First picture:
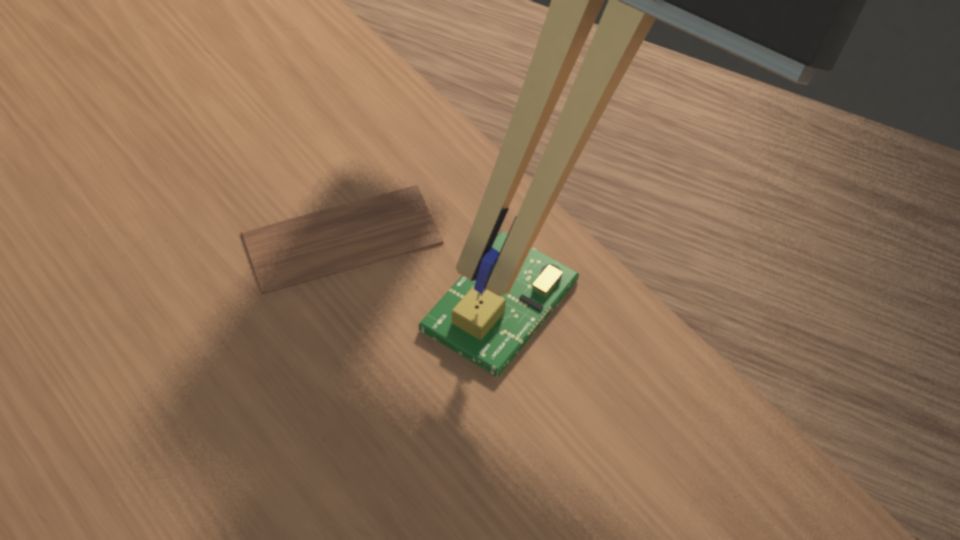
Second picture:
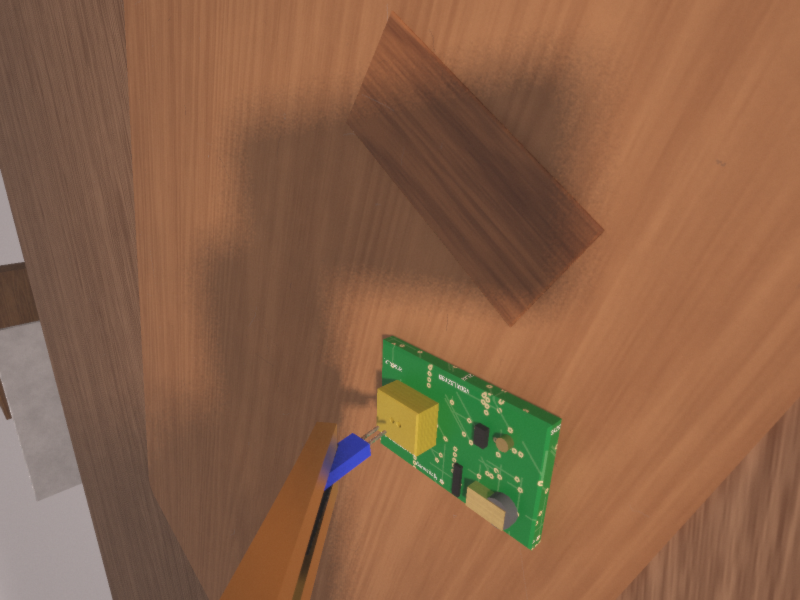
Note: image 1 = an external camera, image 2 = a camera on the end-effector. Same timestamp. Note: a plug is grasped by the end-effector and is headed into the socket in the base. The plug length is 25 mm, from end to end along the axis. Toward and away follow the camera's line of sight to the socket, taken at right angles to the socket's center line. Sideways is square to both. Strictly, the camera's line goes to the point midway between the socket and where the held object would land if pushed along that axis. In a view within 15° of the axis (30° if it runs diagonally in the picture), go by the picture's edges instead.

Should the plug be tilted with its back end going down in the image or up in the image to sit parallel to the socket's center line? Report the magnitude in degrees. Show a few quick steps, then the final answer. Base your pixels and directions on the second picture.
Leading end at (381, 429)
10 mm back along its center line: (351, 451)
If it were straight, that would be at (350, 445)
The difference has a component of 5.5 px down in the image
At about 4.33 px/mm, that's 5.5 / 4.33 = 1.3 mm
Its back end leans asin(1.3 / 10) = 7° that way, so its leading end points up in the image
Answer: 7 degrees up

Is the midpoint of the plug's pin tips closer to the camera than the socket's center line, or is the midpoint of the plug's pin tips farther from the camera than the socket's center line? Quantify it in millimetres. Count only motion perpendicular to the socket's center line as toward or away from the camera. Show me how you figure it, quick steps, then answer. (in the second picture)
The second picture: leading end at (381, 429), socket at (395, 422)
The first picture: leading end at (479, 297), socket at (478, 304)
Let g be the gap along the axis, d the offset away from the second picture's camera, and s the offset downward in the second picture
s ≈ 0.0 mm
In the second picture it looks 3.7 mm out along the axis: 0.82 g + 0.57 d = 3.7
In the first picture it looks 2.6 mm out along the axis: 0.58 g - 0.8 d + 0.16 s = 2.6
Solving: g = 4.5 mm, d = 0.0 mm
Answer: 0.0 mm
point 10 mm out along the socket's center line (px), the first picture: (479, 287)
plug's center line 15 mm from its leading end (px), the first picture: (486, 272)
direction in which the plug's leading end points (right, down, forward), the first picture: [-0.17, 0.57, 0.81]
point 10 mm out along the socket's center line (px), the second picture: (365, 438)
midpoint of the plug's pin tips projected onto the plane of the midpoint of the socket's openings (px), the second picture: (395, 422)
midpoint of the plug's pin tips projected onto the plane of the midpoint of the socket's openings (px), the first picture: (478, 304)
